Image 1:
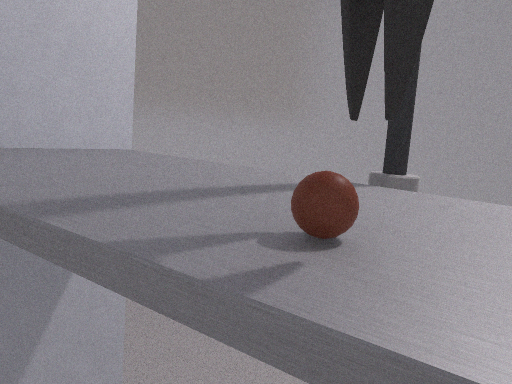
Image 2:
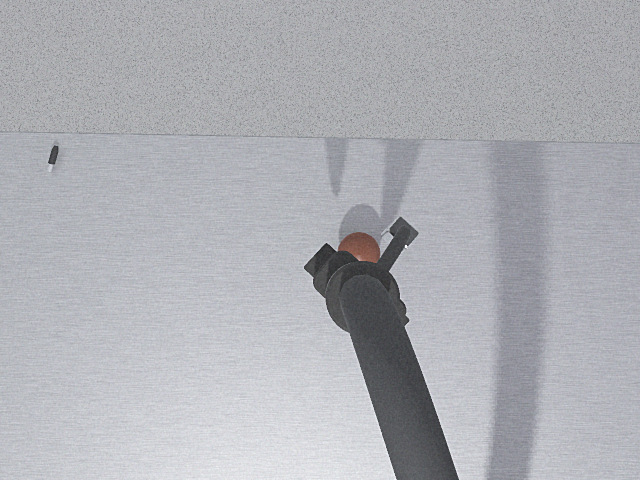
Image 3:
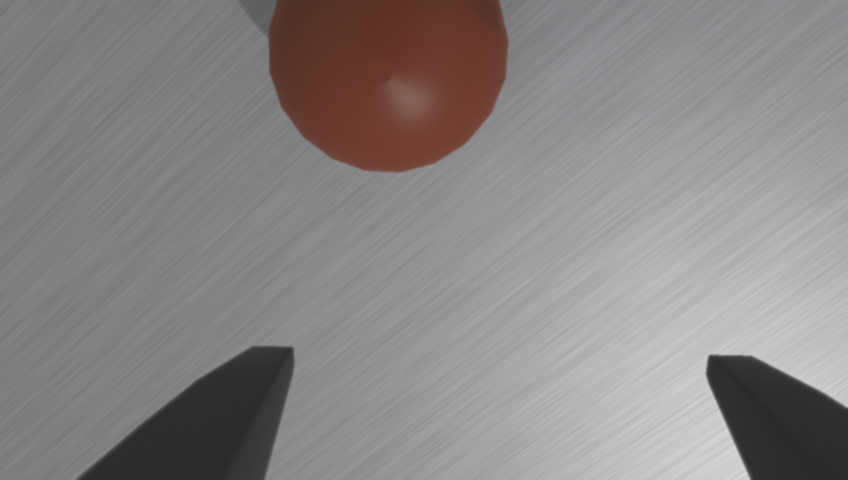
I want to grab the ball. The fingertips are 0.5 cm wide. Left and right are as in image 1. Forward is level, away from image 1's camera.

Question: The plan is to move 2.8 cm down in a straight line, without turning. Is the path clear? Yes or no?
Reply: Yes
